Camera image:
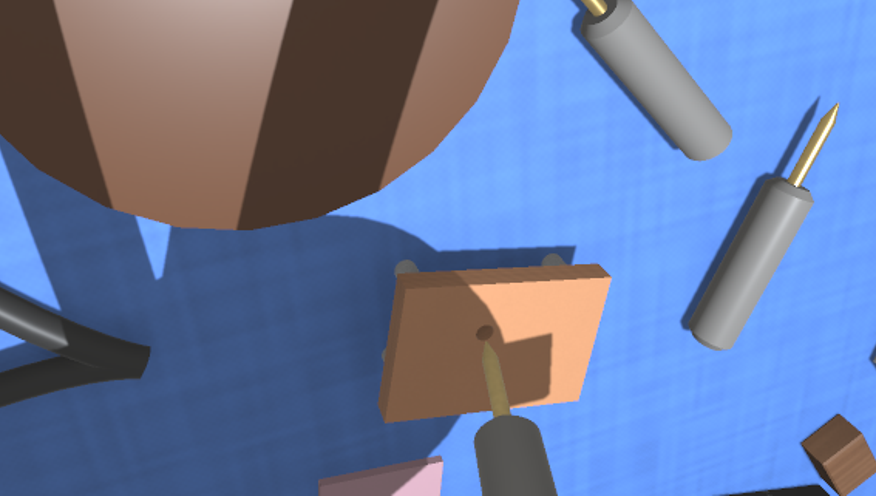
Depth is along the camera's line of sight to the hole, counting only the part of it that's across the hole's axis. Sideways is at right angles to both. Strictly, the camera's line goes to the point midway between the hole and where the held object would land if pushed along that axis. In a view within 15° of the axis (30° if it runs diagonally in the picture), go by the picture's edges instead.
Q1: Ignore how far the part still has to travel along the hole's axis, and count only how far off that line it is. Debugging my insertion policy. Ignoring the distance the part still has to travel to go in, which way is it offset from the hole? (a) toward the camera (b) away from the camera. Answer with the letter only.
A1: a
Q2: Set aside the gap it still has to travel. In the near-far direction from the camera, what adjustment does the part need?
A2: Move it farther from the camera.
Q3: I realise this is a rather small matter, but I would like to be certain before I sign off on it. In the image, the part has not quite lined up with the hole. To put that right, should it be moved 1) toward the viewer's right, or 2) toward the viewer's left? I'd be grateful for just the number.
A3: 1
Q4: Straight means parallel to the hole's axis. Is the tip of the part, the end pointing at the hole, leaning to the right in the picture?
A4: Yes
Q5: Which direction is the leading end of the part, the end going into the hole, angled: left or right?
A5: right
